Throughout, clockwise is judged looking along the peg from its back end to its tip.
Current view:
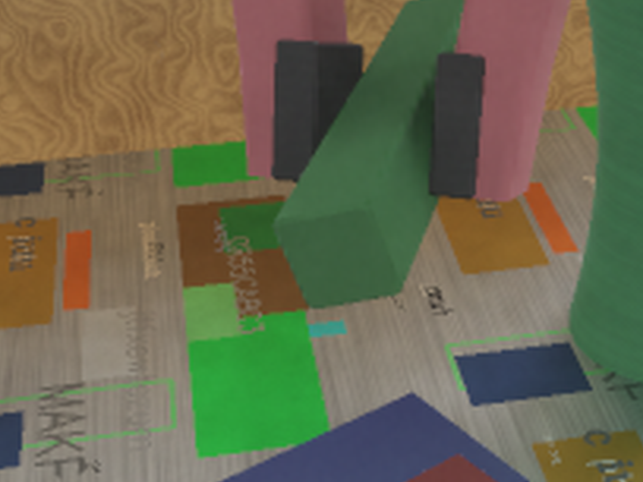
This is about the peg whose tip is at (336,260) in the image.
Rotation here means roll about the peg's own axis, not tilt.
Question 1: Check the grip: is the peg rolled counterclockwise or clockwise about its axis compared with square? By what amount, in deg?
Clockwise, 17.3°
